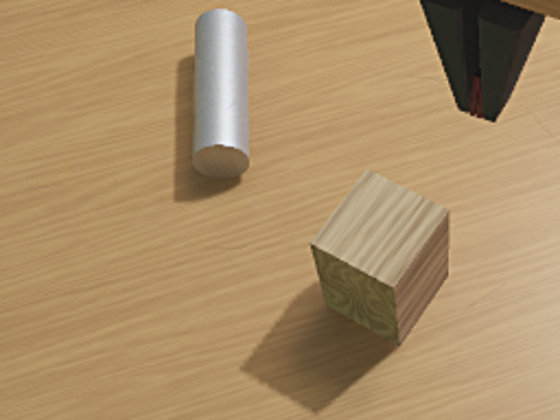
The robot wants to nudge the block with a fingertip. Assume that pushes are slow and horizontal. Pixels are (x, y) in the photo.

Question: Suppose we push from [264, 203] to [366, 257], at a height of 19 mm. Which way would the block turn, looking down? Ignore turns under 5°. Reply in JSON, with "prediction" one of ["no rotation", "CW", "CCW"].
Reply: {"prediction": "no rotation"}
